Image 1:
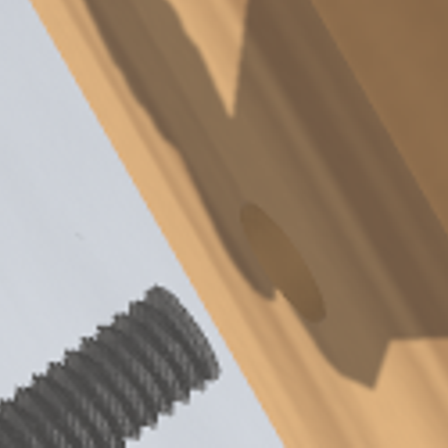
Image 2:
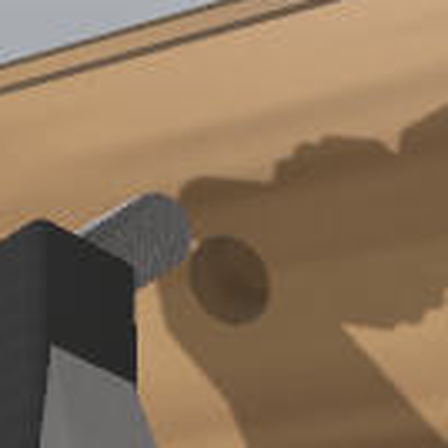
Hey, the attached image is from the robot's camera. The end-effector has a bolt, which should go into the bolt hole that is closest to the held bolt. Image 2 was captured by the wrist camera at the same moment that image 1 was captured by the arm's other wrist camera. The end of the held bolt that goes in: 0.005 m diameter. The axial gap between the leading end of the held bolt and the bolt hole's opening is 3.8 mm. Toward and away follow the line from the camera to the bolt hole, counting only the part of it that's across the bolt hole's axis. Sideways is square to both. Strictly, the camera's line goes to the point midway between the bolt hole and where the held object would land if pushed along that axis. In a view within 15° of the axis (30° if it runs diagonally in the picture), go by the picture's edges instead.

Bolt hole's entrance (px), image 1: (281, 262)
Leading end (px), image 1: (188, 330)
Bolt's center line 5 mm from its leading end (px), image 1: (98, 398)
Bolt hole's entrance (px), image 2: (228, 280)
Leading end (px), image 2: (160, 228)
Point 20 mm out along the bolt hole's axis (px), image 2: (72, 398)
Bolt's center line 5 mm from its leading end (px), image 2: (119, 253)
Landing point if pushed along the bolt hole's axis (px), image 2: (188, 209)
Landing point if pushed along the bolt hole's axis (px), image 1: (256, 282)
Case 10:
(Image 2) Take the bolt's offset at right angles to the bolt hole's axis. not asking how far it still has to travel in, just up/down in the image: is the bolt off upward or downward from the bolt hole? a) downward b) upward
b
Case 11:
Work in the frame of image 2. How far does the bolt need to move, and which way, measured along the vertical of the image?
5.1 mm toward the bottom
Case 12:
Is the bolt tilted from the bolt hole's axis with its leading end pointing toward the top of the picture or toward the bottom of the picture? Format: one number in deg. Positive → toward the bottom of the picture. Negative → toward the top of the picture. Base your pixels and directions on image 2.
1
